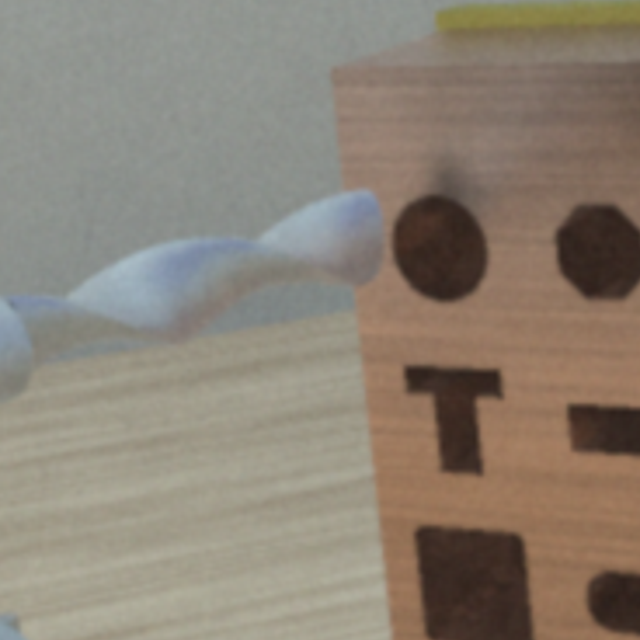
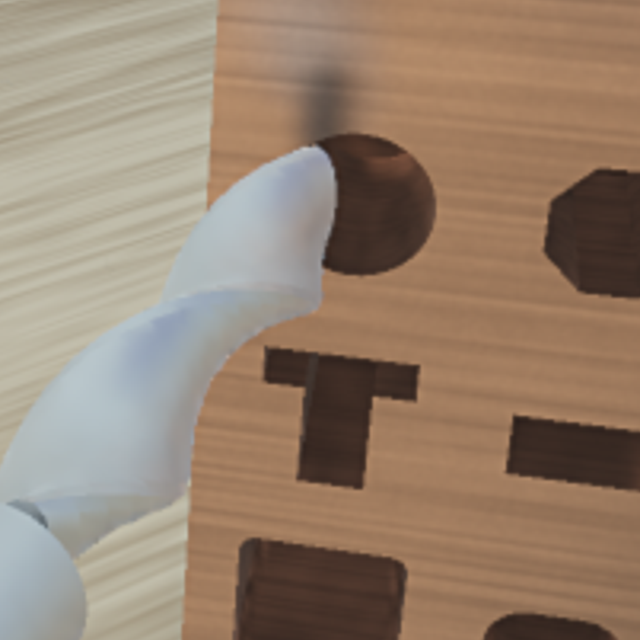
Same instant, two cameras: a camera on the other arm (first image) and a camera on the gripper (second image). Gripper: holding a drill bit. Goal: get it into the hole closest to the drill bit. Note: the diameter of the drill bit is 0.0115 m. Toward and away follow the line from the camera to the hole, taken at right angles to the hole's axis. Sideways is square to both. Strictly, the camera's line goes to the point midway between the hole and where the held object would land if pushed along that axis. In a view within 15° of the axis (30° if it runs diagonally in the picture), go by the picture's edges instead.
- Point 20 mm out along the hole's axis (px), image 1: (356, 288)
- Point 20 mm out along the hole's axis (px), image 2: (337, 315)
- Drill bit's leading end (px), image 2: (304, 208)
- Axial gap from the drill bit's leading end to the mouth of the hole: 10 mm
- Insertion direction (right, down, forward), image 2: [0.23, -0.42, 0.88]
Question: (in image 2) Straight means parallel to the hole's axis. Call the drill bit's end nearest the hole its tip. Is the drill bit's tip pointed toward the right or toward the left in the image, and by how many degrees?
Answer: Toward the right, 12.7°
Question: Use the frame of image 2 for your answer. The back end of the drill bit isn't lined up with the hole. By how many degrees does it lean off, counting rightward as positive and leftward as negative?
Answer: -12.7°
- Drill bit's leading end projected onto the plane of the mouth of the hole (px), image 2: (315, 159)
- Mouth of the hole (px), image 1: (439, 248)
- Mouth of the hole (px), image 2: (356, 205)
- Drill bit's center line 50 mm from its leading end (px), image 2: (48, 521)
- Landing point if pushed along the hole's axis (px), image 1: (409, 216)
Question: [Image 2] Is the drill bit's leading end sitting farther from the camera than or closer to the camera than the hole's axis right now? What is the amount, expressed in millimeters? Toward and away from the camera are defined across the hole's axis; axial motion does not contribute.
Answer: Closer, 4 mm
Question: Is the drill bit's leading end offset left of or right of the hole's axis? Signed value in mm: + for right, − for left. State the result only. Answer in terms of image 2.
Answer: -4
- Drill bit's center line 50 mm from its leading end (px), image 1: (48, 332)
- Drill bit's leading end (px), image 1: (368, 235)
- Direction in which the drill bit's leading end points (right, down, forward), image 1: [0.67, -0.19, 0.72]
